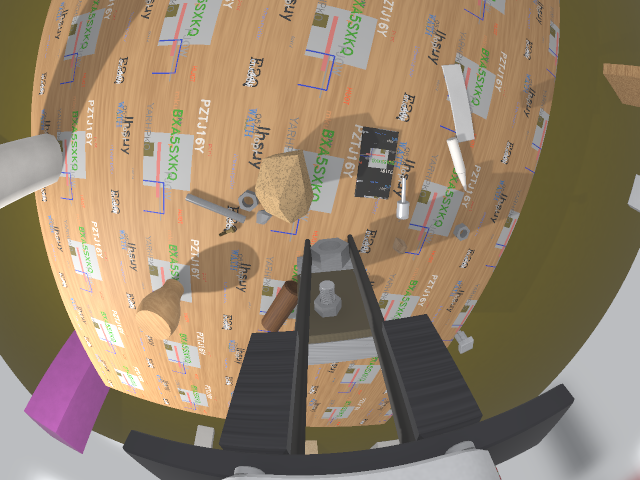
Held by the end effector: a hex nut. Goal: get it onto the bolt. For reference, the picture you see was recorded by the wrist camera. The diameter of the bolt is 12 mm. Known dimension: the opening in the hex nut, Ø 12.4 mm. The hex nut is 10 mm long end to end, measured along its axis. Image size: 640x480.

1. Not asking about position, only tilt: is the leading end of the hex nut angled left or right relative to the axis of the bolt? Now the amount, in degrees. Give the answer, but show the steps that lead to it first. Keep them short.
Leading end at (331, 261)
10 mm back along its center line: (329, 246)
If it were straight, that would be at (330, 246)
The difference has a component of 1.0 px left
At about 1.79 px/mm, that's 1.0 / 1.79 = 0.6 mm
Its rear end leans asin(0.6 / 10) = 3° that way, so its leading end points right
=> Right, 3 degrees

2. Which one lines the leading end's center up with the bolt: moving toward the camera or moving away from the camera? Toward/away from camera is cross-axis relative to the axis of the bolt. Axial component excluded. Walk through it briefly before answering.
Leading end at (331, 261), bolt at (326, 284)
Gap along the axis ≈ 41.9 mm
Pushed straight on, it lands at (333, 314)
Its miss has a component of 30.5 px toward the camera
Scale that way ≈ 0.88 px/mm
Offset = 30.5 / 0.88 = 34.7 mm
=> Away

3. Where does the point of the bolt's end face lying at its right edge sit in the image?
(334, 284)

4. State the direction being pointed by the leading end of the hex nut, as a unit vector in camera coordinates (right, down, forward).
[0.12, 0.90, 0.42]

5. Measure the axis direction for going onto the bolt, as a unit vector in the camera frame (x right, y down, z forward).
[0.06, 0.89, 0.45]

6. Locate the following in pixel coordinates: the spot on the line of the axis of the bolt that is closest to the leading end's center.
(324, 235)
